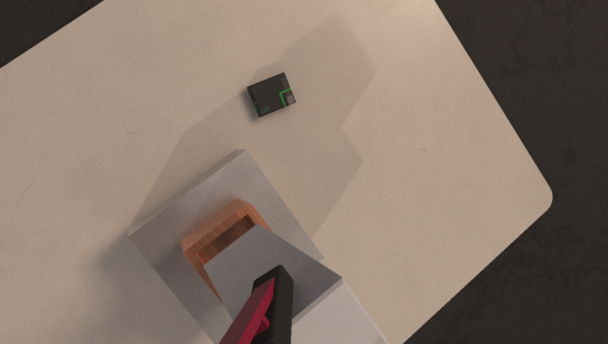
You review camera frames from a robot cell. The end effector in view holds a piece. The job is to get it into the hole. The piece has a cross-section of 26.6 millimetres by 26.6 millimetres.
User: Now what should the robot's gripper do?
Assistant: It's lined up and straight, so push it straight in.
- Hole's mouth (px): (241, 258)
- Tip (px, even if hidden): (250, 269)
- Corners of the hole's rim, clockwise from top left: (195, 254), (247, 213), (284, 263), (234, 303)
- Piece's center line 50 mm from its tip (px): (282, 304)
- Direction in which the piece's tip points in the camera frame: [-0.29, -0.04, 0.96]
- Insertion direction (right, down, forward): [-0.29, -0.05, 0.96]
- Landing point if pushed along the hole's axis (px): (240, 258)
